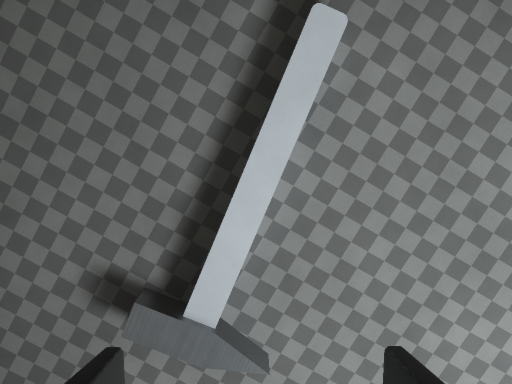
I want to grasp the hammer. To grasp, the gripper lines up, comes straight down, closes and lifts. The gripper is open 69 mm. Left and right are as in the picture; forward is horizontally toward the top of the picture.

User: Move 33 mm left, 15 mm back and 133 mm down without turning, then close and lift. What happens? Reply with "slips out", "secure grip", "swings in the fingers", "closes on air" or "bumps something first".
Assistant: secure grip

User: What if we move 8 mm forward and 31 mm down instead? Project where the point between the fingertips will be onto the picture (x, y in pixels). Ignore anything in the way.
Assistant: [254, 292]

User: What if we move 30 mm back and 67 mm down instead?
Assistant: [253, 343]

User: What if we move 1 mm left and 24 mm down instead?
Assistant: [249, 324]
